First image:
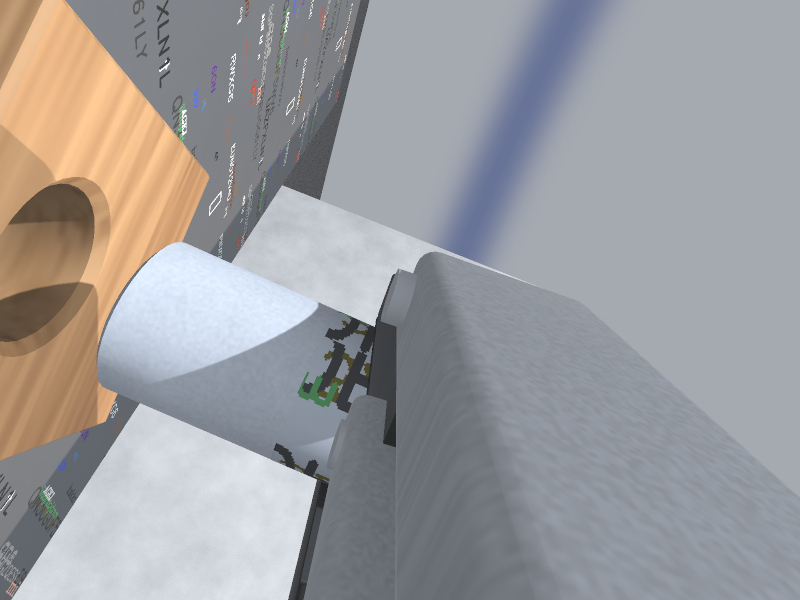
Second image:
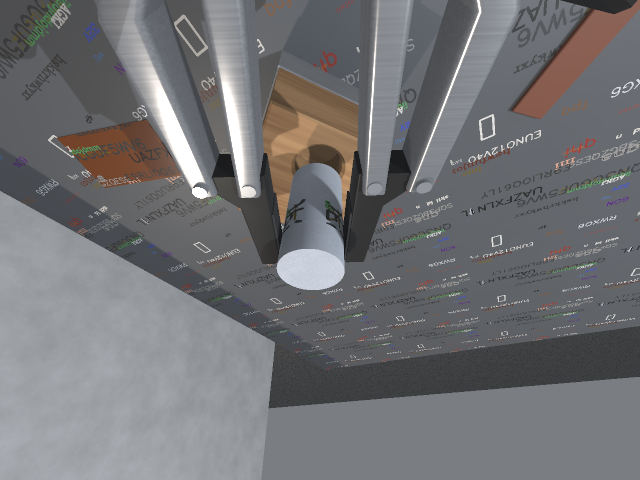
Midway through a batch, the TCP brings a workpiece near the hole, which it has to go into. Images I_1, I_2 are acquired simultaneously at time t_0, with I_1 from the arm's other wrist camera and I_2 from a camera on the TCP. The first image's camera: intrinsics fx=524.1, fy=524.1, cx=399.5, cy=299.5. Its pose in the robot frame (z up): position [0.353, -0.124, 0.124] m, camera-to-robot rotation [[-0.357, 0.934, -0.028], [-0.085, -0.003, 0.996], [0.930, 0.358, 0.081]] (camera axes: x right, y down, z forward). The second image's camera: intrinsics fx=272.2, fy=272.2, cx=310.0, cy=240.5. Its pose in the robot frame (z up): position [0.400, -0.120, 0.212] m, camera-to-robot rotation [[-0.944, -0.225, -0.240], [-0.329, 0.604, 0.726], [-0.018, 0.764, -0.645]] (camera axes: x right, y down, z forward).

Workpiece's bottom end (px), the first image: [145, 312]
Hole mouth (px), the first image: [54, 267]
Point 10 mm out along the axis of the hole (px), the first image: [111, 288]
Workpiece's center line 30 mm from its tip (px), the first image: [308, 384]
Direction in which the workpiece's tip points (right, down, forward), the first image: [-0.91, -0.41, -0.04]
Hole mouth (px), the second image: [318, 168]
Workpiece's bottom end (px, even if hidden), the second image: [316, 184]
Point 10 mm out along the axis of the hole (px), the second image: [318, 178]
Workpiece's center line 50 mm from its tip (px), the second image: [311, 253]
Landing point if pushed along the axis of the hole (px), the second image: [316, 165]
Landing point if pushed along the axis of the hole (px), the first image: [44, 275]

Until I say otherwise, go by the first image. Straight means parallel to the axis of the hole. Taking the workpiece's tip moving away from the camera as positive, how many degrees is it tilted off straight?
1.7°

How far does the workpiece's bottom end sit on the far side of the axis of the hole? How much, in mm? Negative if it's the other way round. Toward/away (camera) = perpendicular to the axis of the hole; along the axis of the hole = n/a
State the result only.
-1.4

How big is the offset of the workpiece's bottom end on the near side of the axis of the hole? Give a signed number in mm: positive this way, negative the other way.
1.4

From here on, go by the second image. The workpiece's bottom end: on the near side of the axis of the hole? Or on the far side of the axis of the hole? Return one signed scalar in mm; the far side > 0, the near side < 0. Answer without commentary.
-2.1

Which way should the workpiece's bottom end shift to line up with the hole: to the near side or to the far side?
Far side
